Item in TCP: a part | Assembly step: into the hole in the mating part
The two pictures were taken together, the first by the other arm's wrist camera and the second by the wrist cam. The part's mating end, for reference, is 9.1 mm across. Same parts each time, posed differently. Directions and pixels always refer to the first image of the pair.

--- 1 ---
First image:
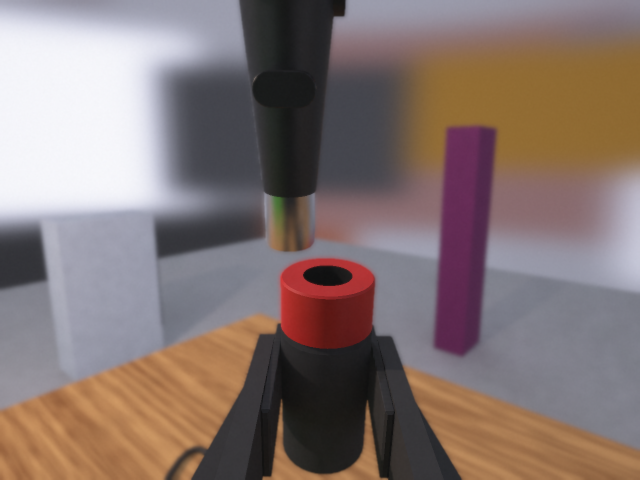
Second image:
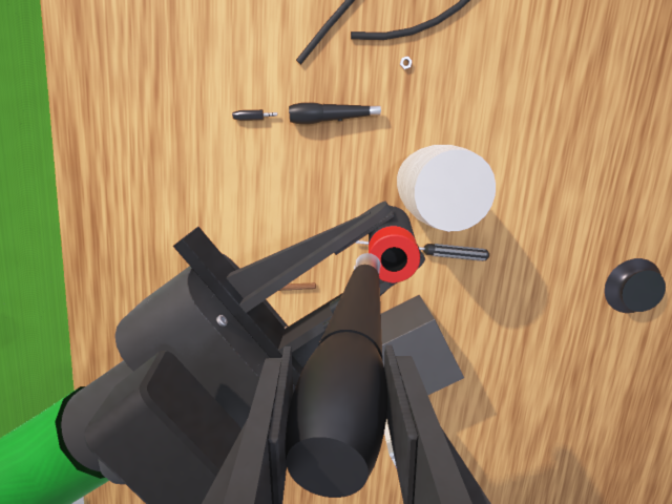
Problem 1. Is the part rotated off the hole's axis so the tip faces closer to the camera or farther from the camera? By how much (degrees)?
Farther, 5°
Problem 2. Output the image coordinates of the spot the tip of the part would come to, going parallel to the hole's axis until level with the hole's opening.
(290,289)
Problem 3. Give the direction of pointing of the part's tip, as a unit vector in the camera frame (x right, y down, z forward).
[-0.02, 0.90, 0.43]

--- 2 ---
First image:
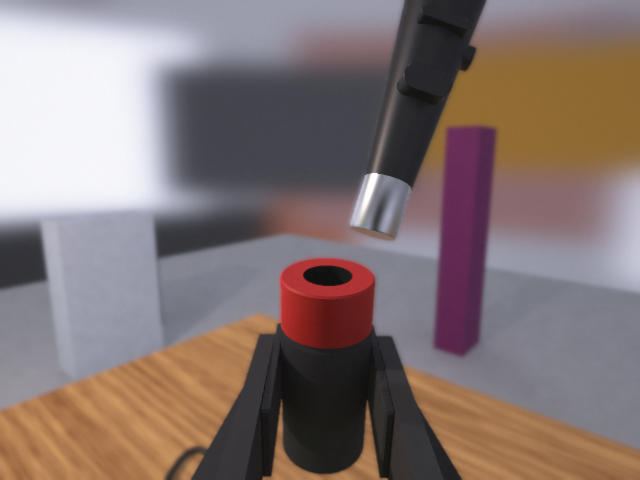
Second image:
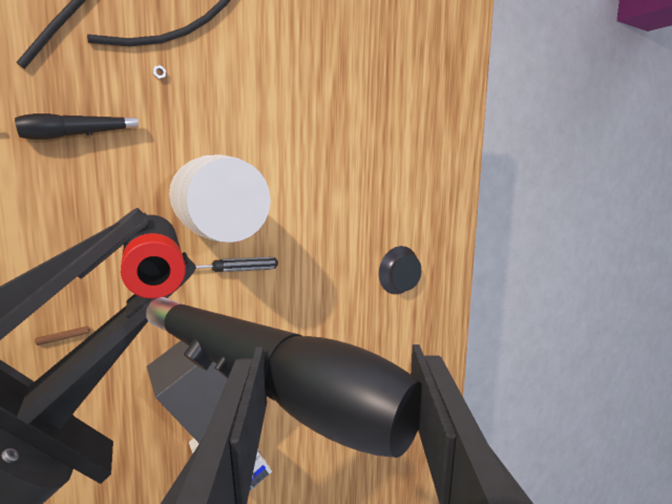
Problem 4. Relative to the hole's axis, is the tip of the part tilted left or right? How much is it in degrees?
Left, 15°
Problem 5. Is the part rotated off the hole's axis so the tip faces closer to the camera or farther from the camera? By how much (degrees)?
Closer, 27°
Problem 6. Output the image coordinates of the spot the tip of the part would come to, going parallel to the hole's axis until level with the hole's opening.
(368,287)
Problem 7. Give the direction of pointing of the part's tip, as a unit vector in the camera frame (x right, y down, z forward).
[-0.31, 0.95, -0.10]

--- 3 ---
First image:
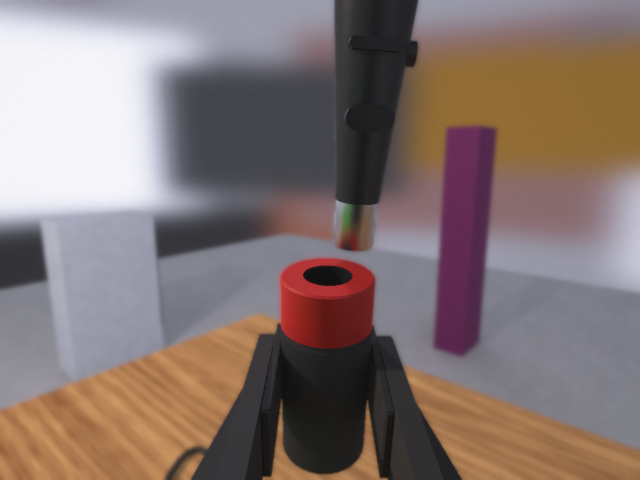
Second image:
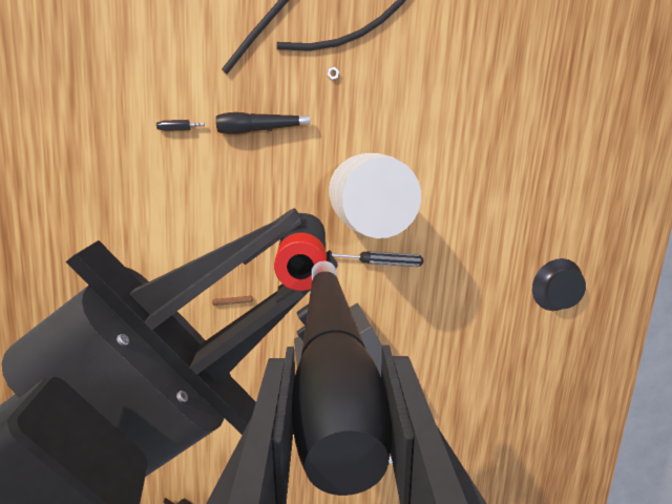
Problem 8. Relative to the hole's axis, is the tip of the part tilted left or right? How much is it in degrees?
Left, 2°
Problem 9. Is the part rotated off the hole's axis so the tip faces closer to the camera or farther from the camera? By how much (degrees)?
Closer, 1°
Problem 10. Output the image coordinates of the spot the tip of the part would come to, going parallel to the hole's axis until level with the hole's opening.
(351,263)
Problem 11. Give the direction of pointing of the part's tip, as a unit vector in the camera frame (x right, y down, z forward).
[-0.06, 0.94, 0.32]

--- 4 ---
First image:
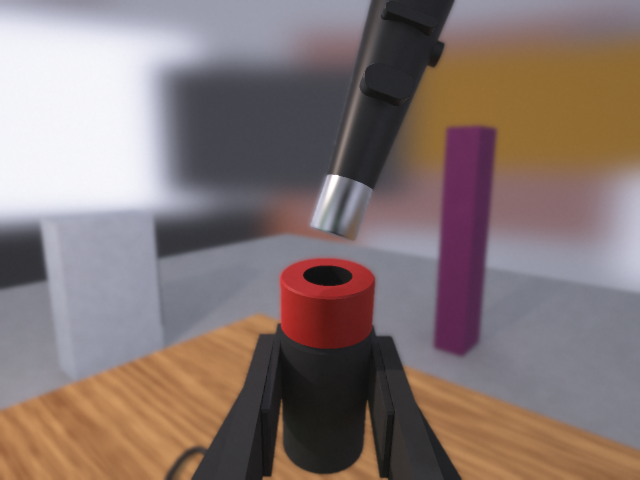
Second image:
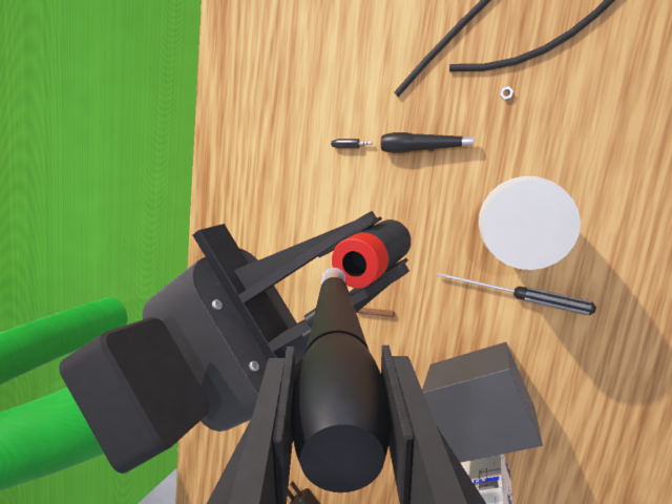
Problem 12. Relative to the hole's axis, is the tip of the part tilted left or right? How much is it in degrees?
Left, 17°
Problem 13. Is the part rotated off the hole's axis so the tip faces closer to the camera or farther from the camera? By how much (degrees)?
Closer, 21°
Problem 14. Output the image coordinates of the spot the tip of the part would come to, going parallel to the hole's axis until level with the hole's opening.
(330,285)
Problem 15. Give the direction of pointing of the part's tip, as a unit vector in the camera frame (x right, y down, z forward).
[-0.32, 0.95, -0.02]

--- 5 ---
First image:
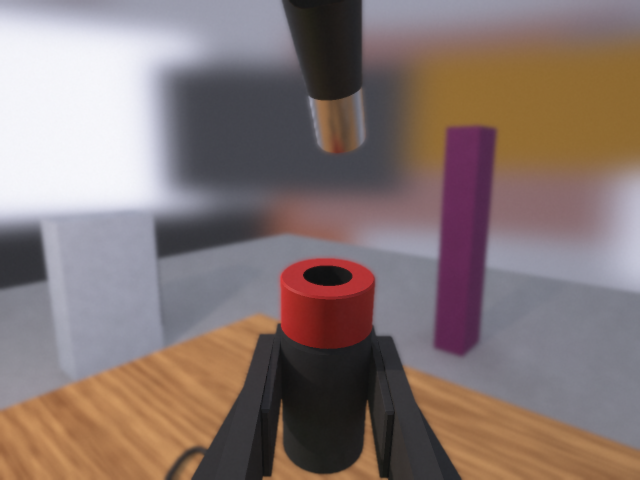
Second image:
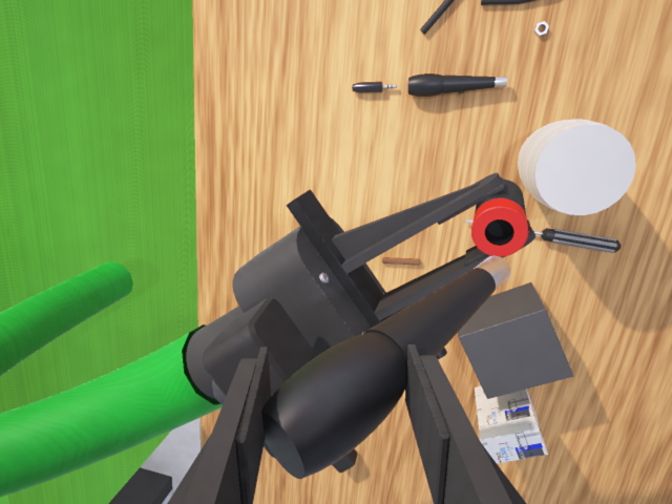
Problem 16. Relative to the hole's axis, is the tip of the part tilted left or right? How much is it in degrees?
Right, 9°
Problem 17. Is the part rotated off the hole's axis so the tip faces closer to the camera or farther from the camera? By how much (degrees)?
Farther, 26°
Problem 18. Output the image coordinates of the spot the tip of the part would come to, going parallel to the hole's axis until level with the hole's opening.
(336,277)
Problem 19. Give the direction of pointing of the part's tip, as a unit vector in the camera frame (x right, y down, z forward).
[0.16, 0.69, 0.70]
